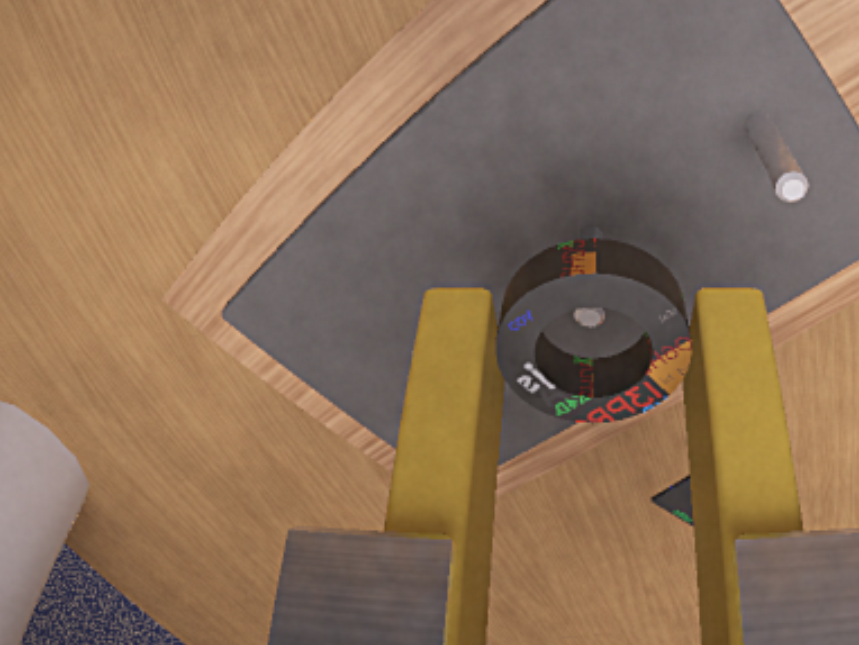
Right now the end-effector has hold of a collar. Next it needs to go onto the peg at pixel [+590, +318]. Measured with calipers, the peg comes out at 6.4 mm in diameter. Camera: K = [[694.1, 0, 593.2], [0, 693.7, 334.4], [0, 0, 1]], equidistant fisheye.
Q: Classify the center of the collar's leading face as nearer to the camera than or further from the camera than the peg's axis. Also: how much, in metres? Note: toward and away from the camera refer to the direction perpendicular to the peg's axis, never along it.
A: 0.020 m nearer
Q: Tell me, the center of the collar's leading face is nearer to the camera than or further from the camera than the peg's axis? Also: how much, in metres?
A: 0.020 m nearer
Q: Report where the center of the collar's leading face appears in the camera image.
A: (593, 316)
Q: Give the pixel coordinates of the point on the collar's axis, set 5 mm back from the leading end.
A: (593, 335)
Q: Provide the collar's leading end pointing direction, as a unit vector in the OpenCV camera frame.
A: [0.00, -0.63, 0.78]
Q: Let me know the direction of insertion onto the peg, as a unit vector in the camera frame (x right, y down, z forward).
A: [0.00, -0.63, 0.77]
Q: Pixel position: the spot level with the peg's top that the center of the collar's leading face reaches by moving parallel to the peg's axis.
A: (593, 237)
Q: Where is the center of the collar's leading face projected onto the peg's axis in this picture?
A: (589, 402)
